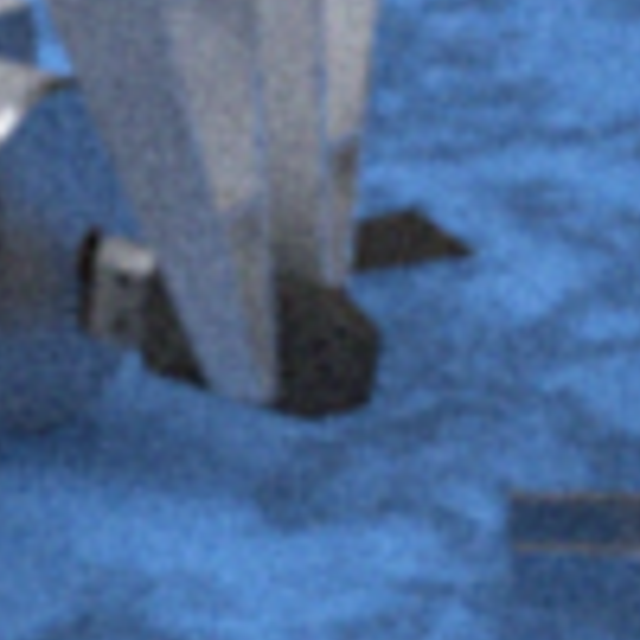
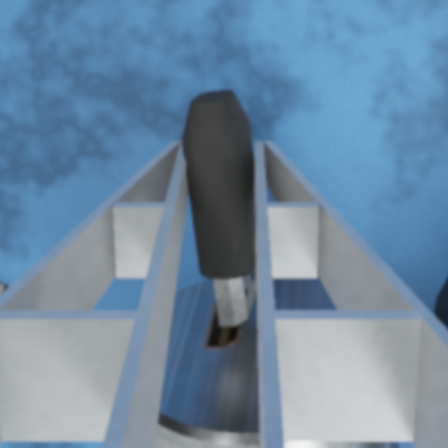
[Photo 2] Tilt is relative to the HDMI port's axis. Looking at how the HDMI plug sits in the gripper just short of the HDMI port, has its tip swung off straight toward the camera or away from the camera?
Its tip has swung 6.5° toward the camera.
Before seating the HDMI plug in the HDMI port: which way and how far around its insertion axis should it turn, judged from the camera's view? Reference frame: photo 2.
counterclockwise 4.1°
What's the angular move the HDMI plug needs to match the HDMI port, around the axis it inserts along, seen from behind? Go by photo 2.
4.1 degrees counterclockwise
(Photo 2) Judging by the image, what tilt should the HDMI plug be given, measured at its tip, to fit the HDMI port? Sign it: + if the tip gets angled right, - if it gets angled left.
-4.4°
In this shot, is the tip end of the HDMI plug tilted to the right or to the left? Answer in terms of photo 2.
It's tilted to the right.
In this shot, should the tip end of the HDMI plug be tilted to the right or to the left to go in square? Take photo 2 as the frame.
It should be tilted to the left.
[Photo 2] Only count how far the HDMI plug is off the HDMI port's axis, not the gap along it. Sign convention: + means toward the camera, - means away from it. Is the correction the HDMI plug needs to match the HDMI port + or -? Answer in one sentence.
The correction is -.
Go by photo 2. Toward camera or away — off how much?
1.6 mm toward the camera.
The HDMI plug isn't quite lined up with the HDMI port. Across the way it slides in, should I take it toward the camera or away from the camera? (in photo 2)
away
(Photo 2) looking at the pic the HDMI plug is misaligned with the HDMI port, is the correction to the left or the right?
to the left
